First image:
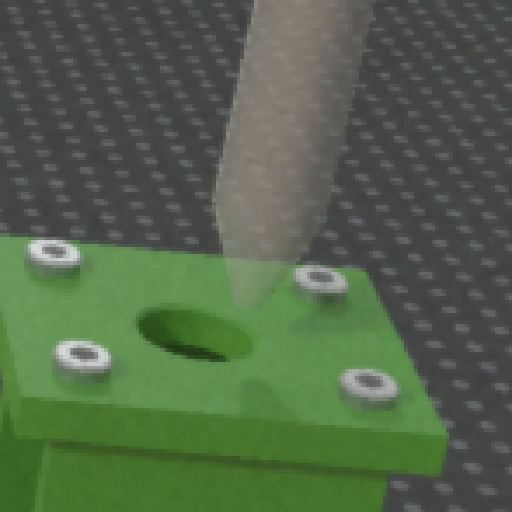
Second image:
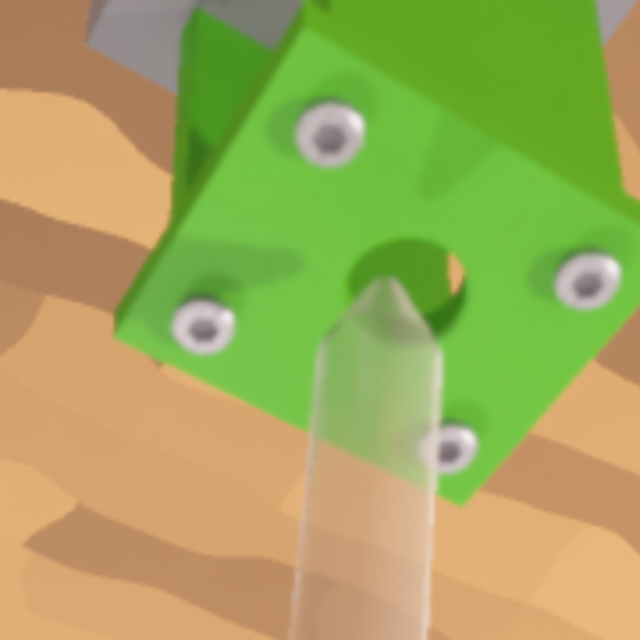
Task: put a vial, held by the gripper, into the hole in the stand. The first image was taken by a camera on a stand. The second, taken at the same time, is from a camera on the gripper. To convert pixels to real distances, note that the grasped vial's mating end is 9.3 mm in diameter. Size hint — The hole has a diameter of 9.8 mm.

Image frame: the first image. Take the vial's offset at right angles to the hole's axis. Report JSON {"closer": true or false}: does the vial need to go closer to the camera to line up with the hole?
{"closer": false}
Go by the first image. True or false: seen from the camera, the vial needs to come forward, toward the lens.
False
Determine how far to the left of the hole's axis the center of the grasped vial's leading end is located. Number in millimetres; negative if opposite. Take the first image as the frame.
-3.8
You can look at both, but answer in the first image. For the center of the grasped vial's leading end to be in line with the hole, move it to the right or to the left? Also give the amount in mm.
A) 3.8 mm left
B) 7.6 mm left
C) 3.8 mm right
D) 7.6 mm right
A
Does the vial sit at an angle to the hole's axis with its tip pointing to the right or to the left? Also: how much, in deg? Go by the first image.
1.3° left
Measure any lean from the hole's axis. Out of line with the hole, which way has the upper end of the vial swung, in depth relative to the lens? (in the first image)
Away from the lens
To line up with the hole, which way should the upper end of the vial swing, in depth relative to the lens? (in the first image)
Toward the lens
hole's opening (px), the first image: (196, 332)
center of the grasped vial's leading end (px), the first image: (248, 303)
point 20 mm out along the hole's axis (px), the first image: (236, 115)
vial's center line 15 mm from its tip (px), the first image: (284, 136)
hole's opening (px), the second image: (405, 295)
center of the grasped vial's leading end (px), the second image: (384, 289)
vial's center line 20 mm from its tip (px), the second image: (370, 471)
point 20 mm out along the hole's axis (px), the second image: (413, 464)
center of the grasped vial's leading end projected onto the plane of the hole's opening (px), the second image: (383, 256)
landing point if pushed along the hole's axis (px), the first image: (239, 346)
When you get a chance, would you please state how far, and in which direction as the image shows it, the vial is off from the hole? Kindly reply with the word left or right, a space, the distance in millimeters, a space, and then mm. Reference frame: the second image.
left 1.6 mm
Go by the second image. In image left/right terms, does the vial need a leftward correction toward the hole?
No
